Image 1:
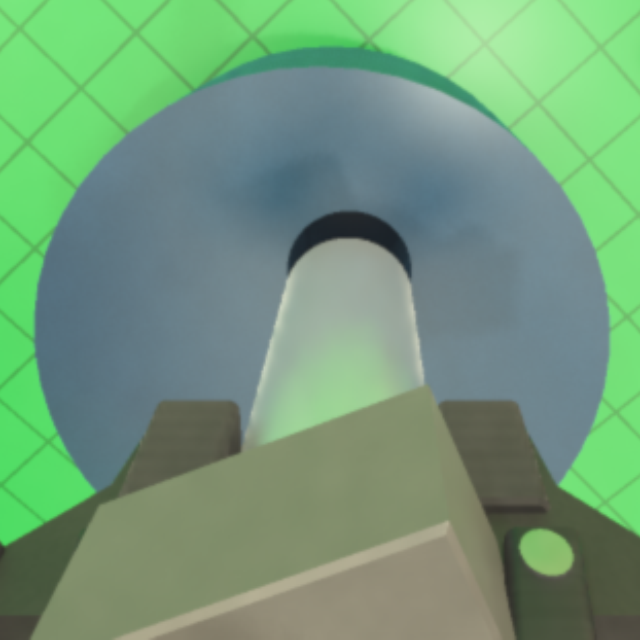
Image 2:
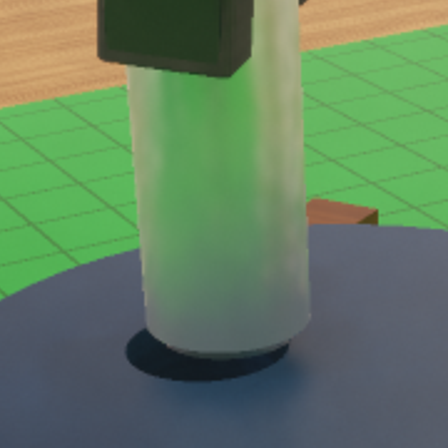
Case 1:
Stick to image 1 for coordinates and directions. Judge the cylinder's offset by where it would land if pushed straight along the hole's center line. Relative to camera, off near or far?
Far
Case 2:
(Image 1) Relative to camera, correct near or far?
Near
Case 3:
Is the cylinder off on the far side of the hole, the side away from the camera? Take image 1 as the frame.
Yes
